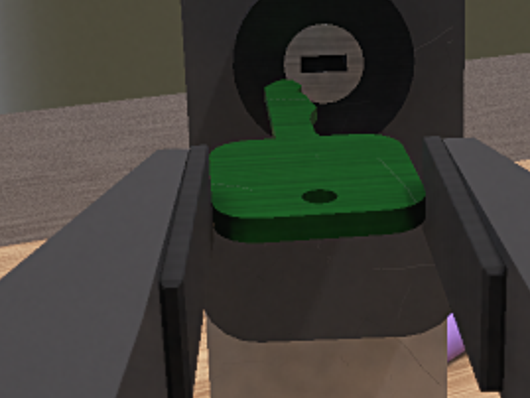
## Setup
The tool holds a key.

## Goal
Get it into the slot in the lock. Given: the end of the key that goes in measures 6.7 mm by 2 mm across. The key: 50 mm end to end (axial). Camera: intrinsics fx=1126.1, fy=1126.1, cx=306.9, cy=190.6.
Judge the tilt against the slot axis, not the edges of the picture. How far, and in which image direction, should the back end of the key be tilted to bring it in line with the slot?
4.3° to the left
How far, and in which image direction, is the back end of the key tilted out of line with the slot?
4.3° to the right
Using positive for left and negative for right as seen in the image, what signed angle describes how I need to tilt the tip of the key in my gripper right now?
-4.3°
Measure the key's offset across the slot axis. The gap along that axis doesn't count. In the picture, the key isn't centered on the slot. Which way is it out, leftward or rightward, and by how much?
Leftward, 6 mm
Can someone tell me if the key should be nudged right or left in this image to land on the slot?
It should be nudged right.
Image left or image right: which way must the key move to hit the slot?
Image right
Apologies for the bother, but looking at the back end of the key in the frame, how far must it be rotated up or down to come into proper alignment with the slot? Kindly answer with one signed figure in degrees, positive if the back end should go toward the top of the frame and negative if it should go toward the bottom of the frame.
+7.7°
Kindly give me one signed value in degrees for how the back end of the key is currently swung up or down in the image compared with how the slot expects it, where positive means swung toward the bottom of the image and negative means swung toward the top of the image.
+7.7°
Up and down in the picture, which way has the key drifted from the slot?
Down
